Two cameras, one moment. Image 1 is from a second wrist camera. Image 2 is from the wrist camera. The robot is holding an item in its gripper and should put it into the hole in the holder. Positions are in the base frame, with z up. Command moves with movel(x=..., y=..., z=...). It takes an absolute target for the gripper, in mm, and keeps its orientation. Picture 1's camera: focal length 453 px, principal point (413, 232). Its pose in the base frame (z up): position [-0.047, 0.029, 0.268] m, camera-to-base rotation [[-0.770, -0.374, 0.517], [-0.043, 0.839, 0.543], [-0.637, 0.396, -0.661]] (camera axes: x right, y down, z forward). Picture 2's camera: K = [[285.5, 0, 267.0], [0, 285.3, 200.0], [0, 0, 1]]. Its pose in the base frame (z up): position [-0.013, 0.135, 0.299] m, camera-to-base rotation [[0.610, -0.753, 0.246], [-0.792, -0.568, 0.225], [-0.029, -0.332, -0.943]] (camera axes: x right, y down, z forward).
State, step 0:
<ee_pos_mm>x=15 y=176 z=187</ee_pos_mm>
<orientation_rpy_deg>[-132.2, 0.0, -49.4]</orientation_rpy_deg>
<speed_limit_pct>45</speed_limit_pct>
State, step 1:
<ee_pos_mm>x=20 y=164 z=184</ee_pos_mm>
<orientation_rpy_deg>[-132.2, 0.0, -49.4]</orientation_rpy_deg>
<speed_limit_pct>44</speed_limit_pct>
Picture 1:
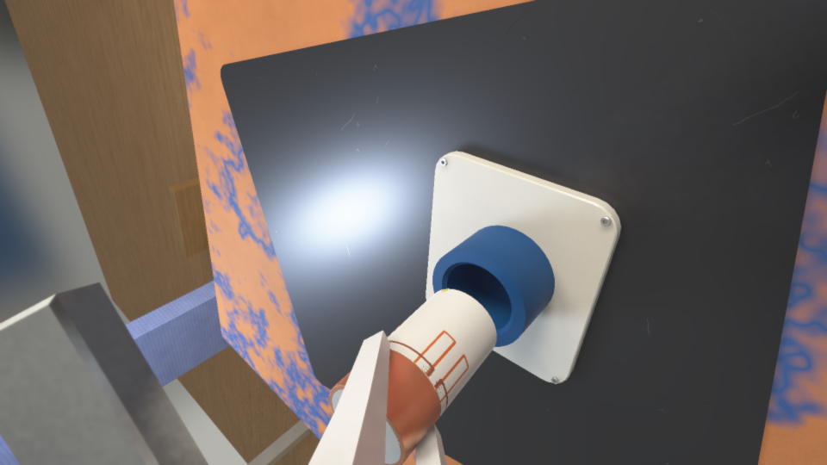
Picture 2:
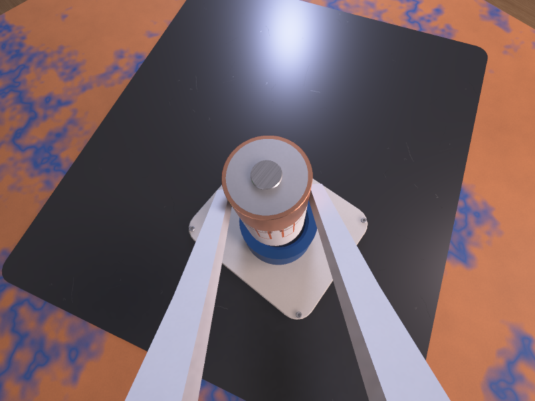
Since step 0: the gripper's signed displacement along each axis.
x=5 y=-12 z=-3
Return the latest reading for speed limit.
44%
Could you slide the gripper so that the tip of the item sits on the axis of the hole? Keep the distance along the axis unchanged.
movel(x=23, y=164, z=184)
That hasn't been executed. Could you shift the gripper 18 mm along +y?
movel(x=20, y=182, z=184)
